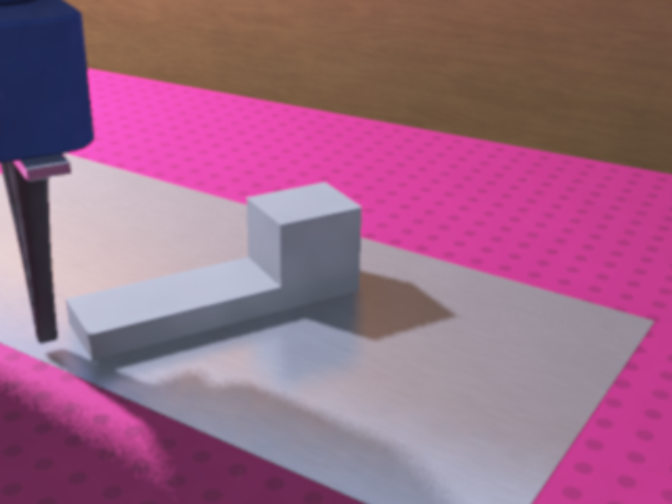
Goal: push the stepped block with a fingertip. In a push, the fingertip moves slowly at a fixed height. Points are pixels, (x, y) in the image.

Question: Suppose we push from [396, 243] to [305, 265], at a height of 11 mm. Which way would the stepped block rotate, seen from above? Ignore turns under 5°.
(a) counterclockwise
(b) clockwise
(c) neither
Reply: c

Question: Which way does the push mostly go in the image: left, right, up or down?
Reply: left
